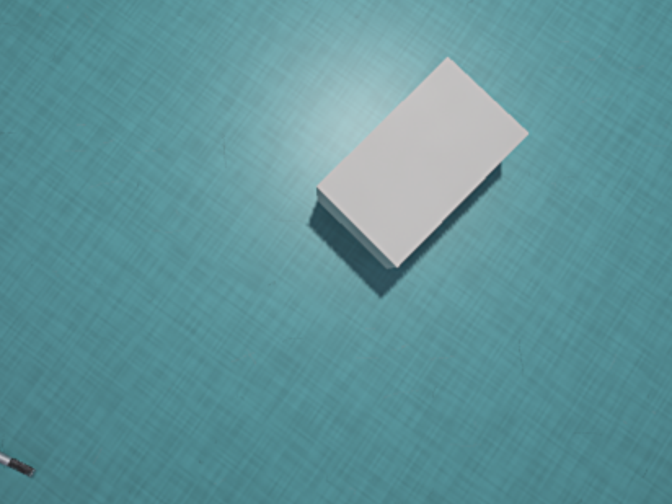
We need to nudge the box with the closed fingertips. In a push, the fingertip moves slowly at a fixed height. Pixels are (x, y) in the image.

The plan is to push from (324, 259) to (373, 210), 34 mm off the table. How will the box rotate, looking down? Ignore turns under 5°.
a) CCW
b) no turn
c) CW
b
